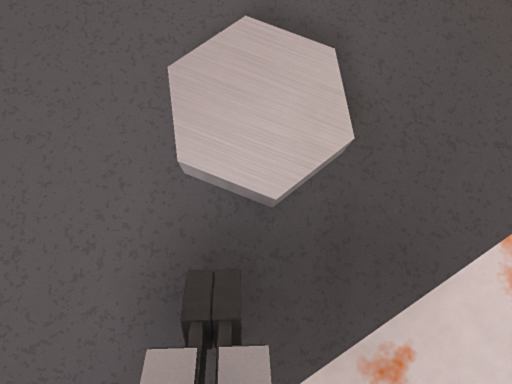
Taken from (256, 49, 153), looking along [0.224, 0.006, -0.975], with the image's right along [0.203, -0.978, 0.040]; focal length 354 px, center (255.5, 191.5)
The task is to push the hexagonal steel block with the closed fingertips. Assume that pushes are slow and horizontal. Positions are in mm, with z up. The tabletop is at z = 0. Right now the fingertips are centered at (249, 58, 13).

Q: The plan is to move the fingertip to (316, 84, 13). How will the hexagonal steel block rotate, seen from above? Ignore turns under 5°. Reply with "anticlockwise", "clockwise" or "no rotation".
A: clockwise
